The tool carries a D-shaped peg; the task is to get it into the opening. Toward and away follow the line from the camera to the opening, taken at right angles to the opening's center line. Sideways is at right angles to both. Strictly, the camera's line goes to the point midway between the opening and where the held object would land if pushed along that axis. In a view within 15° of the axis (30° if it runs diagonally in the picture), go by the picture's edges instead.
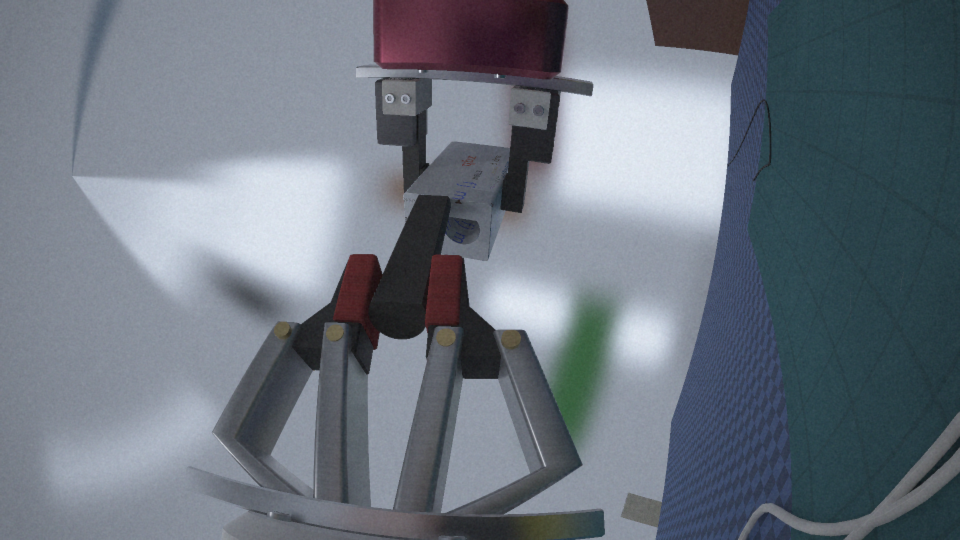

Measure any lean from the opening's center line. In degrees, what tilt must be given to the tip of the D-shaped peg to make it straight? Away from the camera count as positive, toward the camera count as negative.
-12°
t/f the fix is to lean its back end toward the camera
false
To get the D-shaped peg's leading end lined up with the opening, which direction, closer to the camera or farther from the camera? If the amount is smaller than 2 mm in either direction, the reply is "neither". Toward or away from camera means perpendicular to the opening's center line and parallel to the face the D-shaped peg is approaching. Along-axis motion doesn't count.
farther
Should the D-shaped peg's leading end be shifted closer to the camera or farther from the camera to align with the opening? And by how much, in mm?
farther, 5.1 mm
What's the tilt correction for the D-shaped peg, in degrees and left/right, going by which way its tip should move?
7° right
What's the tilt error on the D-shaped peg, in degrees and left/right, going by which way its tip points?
7° left
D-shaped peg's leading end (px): x=433, y=204
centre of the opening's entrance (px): x=461, y=228
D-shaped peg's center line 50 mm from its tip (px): x=415, y=259
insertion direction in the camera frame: [0.22, -0.59, 0.77]
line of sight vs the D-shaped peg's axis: 22°
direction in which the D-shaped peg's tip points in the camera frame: [0.01, -0.51, 0.86]
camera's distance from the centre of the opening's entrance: 17.6 cm
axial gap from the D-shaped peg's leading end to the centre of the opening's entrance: 2.9 mm
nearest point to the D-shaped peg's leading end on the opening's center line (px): x=459, y=231
